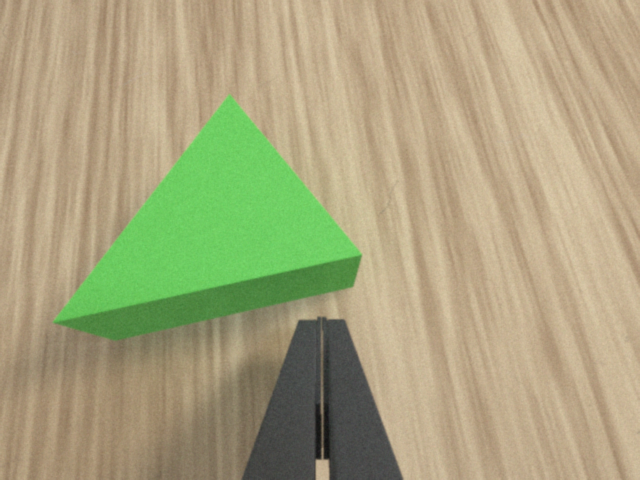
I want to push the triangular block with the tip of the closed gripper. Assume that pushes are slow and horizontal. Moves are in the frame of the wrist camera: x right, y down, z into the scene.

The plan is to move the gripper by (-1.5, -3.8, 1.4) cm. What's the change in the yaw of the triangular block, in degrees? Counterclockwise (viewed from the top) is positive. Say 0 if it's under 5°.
40
